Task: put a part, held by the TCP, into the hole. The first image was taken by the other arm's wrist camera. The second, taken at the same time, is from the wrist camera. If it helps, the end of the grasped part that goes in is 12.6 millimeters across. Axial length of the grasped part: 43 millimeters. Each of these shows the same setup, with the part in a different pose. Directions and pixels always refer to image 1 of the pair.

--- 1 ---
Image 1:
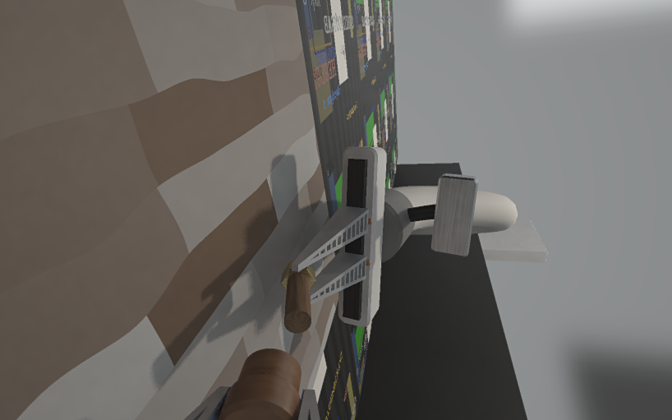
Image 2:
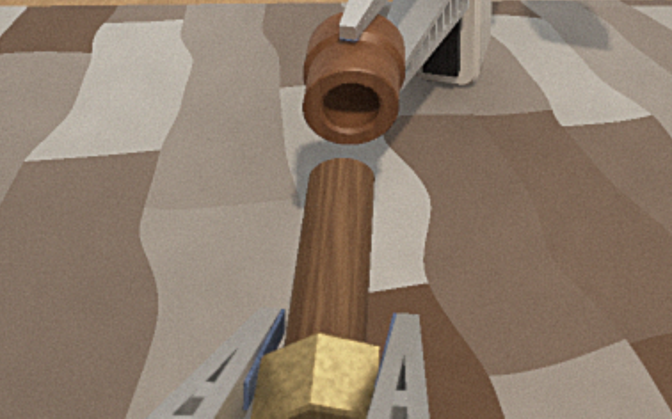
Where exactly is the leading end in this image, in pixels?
(297, 322)
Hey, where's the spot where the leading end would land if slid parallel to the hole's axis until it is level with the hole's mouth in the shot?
(287, 371)
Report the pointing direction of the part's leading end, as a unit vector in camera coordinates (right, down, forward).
[0.11, 0.28, -0.95]

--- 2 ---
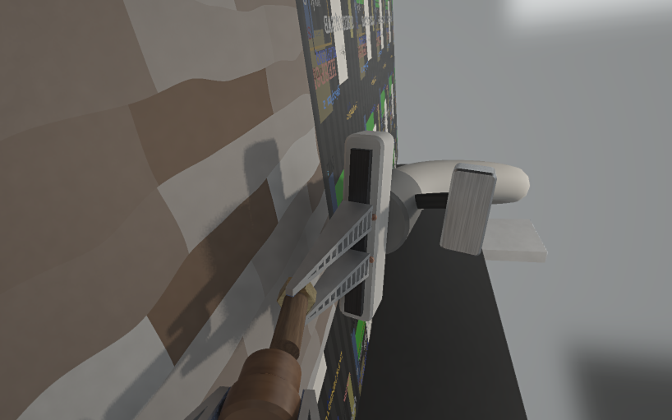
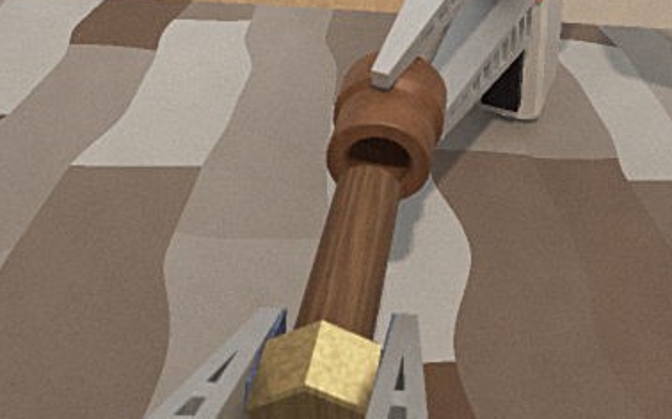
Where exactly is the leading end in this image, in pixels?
(284, 352)
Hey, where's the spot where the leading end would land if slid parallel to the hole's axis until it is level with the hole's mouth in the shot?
(279, 371)
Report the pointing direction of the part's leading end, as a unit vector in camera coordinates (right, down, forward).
[-0.01, 0.29, -0.96]

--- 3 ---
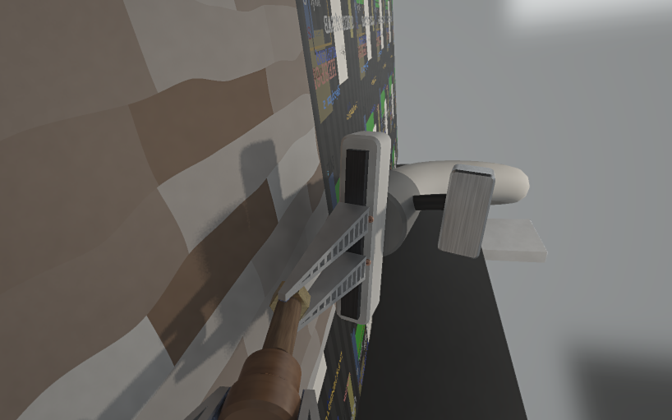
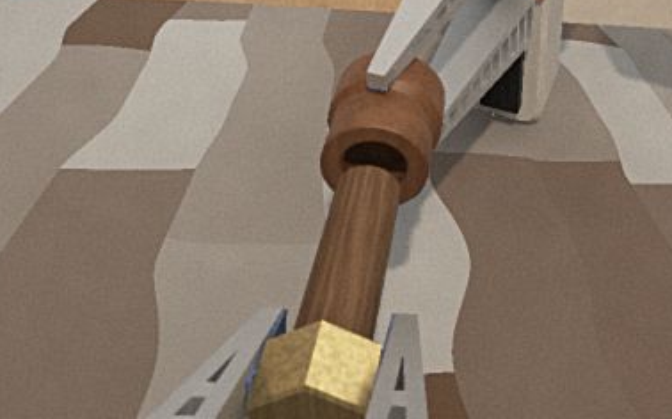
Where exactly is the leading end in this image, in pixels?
(275, 360)
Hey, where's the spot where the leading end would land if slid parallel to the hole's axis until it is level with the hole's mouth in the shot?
(272, 371)
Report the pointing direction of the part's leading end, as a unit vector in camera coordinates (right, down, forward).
[-0.01, 0.29, -0.96]

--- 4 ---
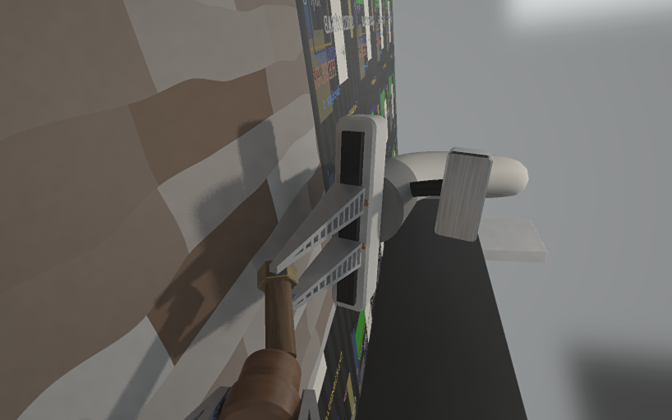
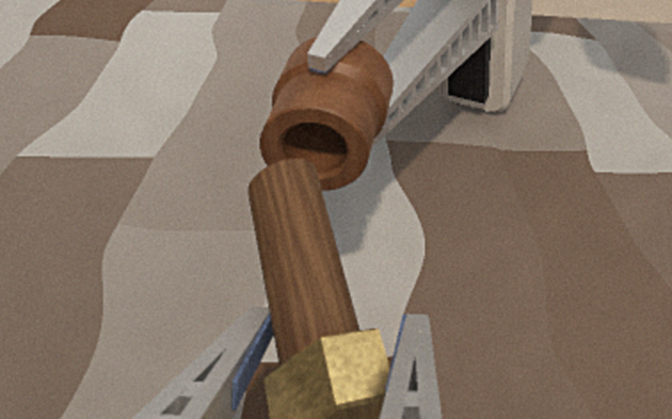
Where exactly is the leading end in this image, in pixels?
(281, 358)
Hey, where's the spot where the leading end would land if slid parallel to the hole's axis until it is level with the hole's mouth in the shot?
(276, 378)
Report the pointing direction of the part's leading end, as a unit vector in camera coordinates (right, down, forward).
[0.17, 0.69, -0.71]

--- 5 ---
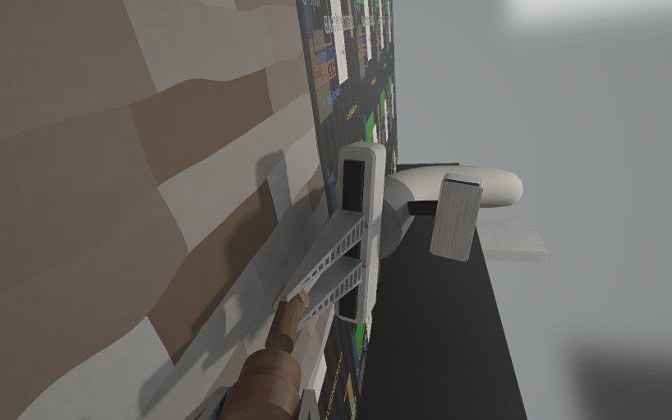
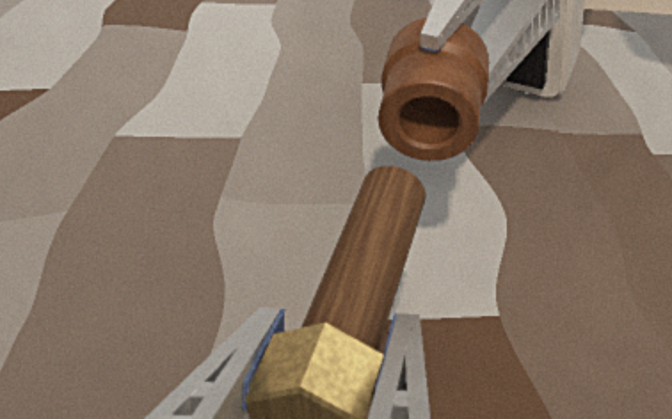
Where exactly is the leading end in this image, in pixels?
(279, 345)
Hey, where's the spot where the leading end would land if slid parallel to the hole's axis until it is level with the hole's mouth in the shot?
(270, 381)
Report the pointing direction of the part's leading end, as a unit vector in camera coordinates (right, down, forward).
[0.01, 0.16, -0.99]
